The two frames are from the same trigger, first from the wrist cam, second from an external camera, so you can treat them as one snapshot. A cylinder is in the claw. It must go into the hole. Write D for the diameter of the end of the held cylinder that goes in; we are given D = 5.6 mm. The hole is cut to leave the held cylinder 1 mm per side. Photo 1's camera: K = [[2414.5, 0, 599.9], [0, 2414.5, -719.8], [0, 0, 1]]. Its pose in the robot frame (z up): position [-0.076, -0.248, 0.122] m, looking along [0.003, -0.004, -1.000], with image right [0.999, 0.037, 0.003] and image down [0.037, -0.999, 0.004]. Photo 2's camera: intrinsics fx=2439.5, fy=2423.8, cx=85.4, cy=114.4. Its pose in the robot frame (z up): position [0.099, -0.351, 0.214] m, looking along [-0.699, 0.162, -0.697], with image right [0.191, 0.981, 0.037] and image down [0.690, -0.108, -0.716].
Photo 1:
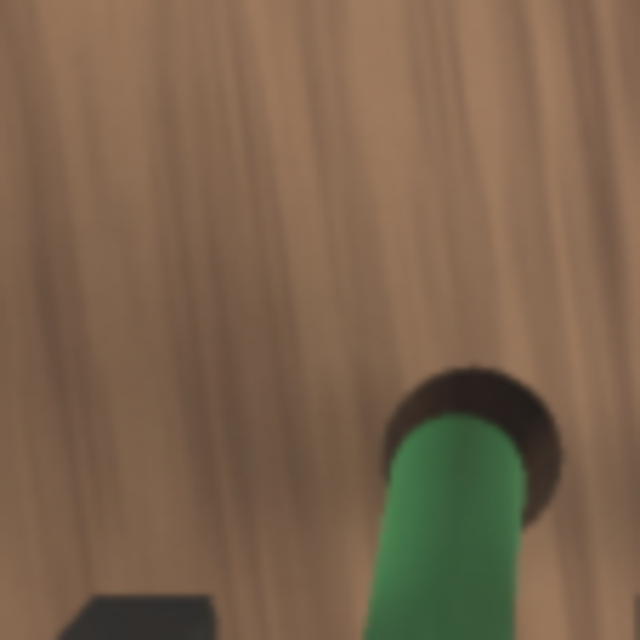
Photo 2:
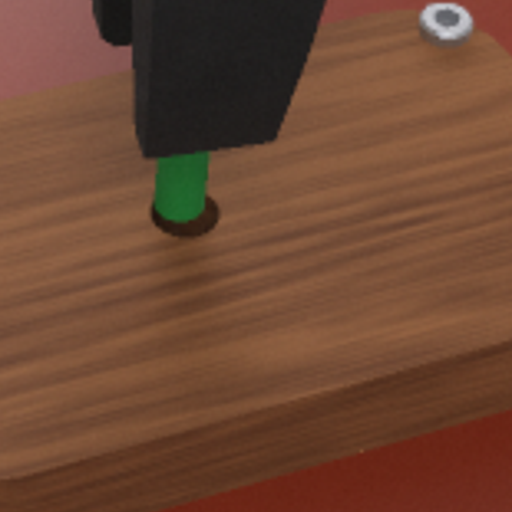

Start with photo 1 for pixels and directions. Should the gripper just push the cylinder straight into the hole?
Yes. It's lined up and straight, so guide it straight in.
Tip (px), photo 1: (457, 482)
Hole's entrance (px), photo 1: (472, 456)
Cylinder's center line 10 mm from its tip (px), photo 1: (441, 613)
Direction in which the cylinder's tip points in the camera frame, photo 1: [0.00, 0.00, 1.00]
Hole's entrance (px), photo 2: (184, 212)
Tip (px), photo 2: (179, 203)
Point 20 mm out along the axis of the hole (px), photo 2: (197, 81)
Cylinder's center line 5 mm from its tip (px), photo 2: (182, 171)
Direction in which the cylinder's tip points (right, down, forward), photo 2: [-0.04, 0.72, 0.69]
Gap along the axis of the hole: 1.0 mm
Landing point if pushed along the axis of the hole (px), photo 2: (178, 209)
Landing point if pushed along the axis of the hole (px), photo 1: (458, 470)
